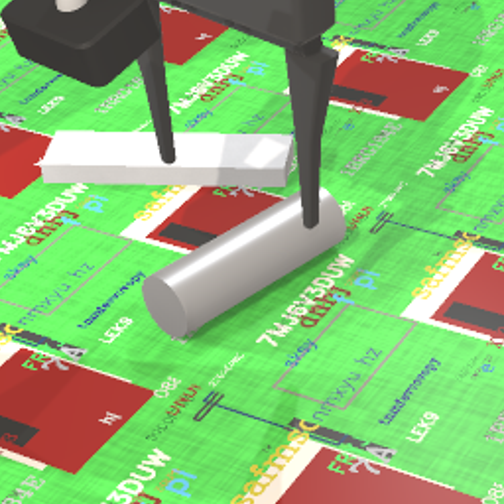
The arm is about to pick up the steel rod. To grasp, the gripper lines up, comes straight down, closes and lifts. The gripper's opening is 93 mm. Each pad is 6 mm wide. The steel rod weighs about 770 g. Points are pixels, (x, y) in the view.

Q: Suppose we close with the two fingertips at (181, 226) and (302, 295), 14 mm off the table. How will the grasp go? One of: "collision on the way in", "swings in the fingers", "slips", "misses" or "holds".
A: holds
